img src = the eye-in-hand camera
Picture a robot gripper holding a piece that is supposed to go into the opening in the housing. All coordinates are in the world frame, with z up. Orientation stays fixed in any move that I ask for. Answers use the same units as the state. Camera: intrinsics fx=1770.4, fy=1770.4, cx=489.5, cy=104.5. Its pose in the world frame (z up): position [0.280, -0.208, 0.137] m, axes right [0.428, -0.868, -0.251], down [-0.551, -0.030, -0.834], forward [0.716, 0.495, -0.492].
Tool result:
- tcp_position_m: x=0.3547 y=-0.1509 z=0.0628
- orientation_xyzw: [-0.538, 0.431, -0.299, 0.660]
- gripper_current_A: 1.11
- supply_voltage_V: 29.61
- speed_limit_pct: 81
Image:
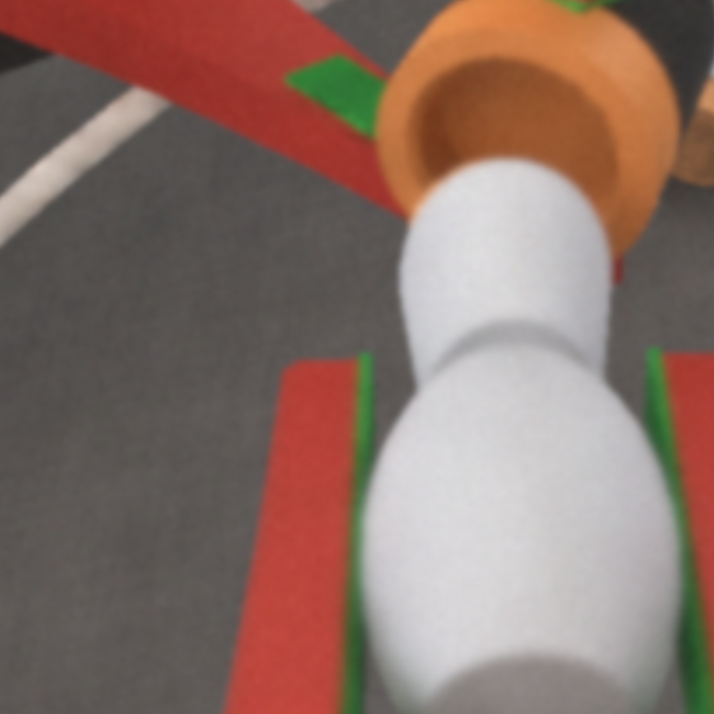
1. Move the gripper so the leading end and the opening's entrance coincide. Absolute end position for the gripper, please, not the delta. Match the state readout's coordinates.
x=0.3593 y=-0.1506 z=0.0660
